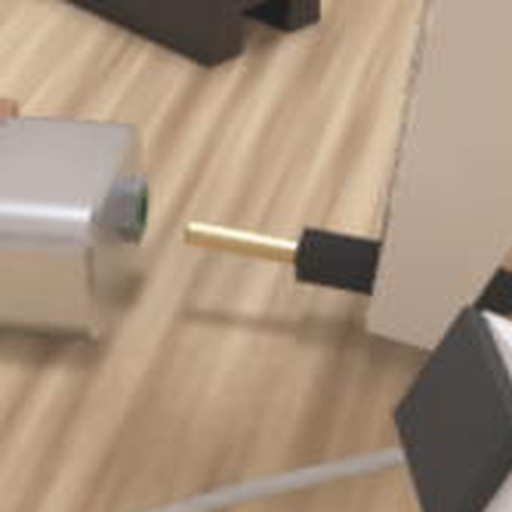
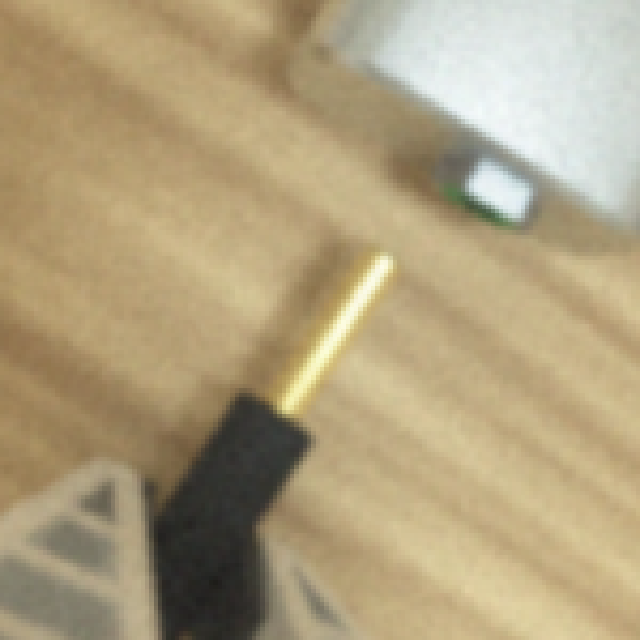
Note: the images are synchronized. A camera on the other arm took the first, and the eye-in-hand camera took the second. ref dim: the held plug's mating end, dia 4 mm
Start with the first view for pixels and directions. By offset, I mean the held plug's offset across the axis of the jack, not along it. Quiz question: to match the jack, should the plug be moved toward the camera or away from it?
Away from it

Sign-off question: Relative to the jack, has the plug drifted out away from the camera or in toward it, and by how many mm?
In toward the camera, 4.6 mm

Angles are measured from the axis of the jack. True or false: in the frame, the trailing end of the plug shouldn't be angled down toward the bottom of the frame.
True

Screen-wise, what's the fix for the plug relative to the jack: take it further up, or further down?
Take it further up on the screen.

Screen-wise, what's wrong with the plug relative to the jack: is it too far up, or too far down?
It's too far down on the screen.

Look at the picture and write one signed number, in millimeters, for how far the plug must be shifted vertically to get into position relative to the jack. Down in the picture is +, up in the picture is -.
-2.9 mm
